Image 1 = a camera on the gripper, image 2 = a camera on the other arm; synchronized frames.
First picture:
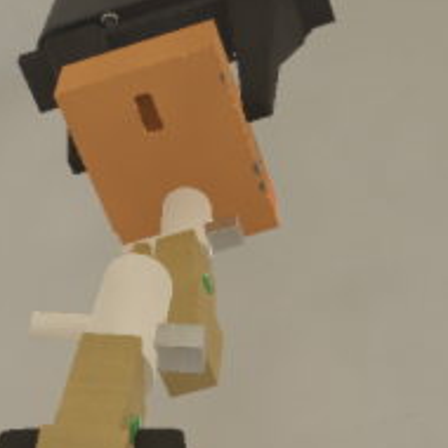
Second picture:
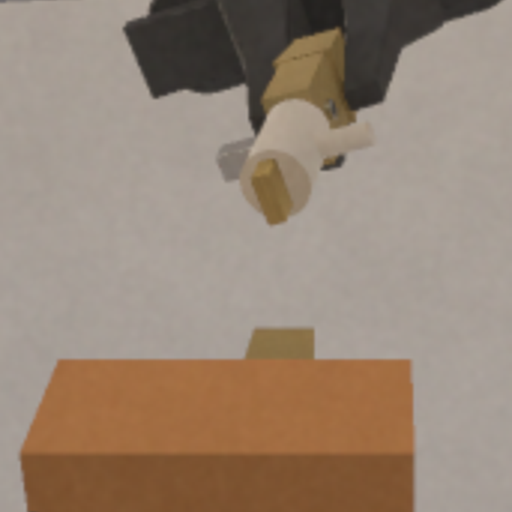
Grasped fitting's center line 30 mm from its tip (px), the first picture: (110, 391)
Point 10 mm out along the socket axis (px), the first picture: (146, 134)
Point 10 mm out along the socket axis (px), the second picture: (251, 389)

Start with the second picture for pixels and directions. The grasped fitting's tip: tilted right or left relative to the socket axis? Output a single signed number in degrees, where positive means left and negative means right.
6

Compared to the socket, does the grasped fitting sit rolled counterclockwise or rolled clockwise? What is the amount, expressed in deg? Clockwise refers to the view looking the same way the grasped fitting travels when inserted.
Clockwise, 18°
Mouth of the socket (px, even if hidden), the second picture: (242, 442)
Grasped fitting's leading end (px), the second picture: (268, 200)
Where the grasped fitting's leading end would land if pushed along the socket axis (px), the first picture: (157, 111)
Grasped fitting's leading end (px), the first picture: (143, 263)
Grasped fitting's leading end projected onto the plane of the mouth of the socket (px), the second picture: (223, 443)
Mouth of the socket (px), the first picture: (148, 113)
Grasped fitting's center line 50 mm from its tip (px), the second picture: (319, 81)

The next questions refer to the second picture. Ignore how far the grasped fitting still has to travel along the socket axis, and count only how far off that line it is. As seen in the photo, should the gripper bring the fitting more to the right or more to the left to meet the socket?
It should bring it more to the right.

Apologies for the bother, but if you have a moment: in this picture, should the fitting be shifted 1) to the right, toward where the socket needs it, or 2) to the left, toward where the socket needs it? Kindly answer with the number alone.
1
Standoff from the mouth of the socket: 59.2 mm

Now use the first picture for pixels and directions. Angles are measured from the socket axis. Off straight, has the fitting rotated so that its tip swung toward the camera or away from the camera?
Toward the camera

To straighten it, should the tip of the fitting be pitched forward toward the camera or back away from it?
The tip should be pitched back away from the camera.
